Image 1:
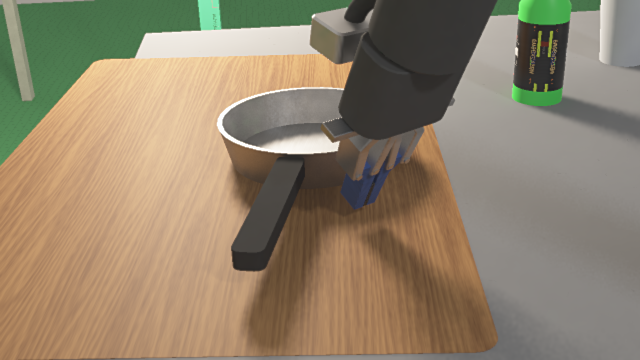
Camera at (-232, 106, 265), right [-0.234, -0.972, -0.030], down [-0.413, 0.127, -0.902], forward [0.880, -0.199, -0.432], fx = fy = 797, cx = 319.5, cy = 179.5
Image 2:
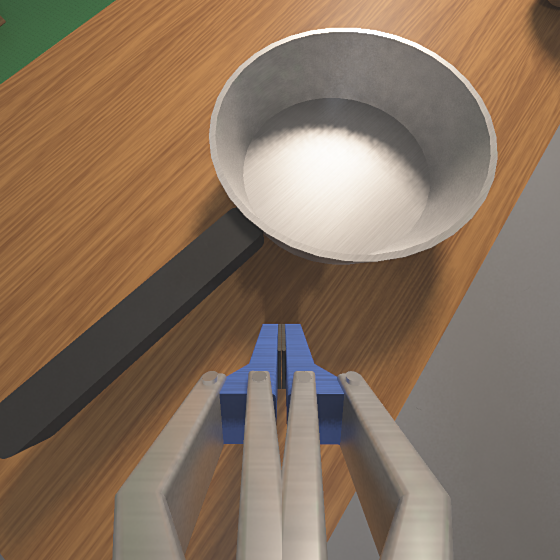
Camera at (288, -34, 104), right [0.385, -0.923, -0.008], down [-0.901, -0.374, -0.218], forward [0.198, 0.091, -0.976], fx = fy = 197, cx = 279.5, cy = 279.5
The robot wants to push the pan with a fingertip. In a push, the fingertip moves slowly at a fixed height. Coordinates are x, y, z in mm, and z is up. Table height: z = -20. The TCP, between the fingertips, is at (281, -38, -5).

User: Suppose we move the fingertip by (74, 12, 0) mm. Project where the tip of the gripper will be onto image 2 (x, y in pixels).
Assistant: (309, 216)

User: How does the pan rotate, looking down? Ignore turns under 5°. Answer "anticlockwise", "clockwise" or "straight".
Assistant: straight
